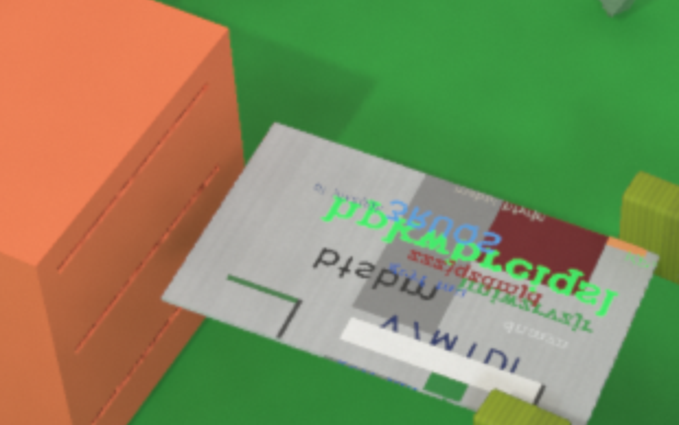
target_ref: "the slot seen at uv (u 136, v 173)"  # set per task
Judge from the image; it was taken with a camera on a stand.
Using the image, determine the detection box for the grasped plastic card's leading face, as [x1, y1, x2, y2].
[164, 126, 271, 295]
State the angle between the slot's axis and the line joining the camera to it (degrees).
65.0°
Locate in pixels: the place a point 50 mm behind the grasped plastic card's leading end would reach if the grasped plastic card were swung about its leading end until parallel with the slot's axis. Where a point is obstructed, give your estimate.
[440, 294]
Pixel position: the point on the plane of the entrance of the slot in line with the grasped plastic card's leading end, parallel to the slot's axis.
[159, 183]
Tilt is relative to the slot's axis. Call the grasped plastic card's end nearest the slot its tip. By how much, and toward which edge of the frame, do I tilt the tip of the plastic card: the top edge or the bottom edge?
2.3° toward the top edge
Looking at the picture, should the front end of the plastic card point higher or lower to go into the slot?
higher
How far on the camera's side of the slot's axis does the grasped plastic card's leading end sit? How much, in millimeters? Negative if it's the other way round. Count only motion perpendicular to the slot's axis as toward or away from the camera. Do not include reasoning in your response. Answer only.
-12.2
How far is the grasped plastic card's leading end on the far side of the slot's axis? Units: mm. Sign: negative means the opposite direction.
12.2
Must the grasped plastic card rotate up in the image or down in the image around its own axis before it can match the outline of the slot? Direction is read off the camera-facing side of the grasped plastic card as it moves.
down
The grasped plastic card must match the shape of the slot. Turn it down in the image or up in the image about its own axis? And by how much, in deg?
down, 5.9°
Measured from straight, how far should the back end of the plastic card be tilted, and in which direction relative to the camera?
7.5°, toward the camera
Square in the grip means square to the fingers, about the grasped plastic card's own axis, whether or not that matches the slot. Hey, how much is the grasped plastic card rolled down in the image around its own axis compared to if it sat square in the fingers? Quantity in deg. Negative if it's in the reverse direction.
-4.7
